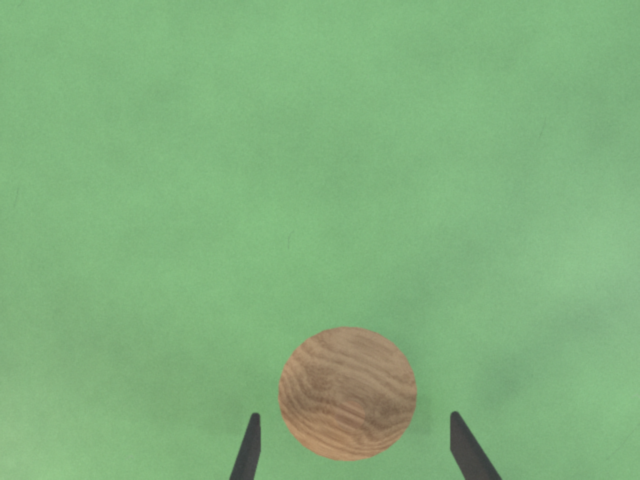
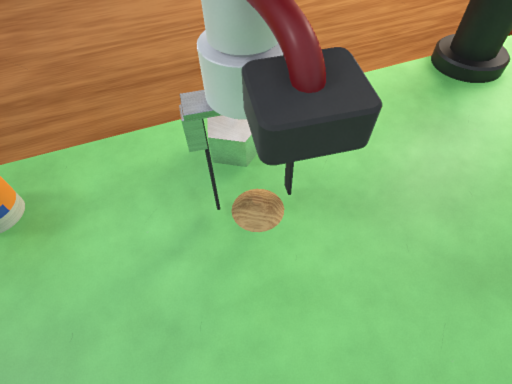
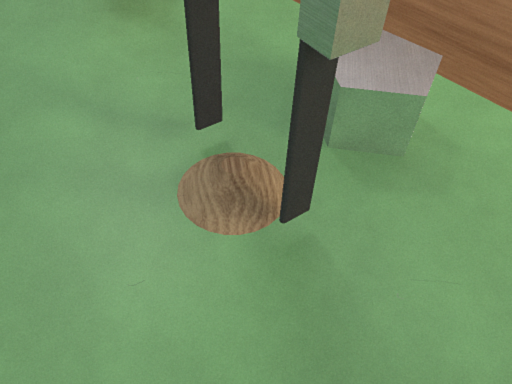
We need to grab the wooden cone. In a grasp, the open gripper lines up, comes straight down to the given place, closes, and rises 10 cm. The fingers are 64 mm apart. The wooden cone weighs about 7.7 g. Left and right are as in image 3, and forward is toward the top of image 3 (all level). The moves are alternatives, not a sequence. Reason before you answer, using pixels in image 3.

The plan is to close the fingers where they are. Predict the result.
Open fingertips: (210, 126) and (292, 211)
Their height above the table: 9 mm
Way in: clear.
The fingers overlap it by 7 mm from their tips.
They meet a corner or a slope.
That's too steep for friction to hold.
Answer: It slips out of the fingers as they lift.

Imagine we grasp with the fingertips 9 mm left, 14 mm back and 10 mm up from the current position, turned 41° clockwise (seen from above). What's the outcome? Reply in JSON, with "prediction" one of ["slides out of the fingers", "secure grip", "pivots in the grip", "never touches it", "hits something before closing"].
Open fingertips: (211, 235) and (235, 122)
Their height above the table: 19 mm
Way in: clear.
Between the pads: nothing. They close 3 mm short of it.
Answer: {"prediction": "never touches it"}
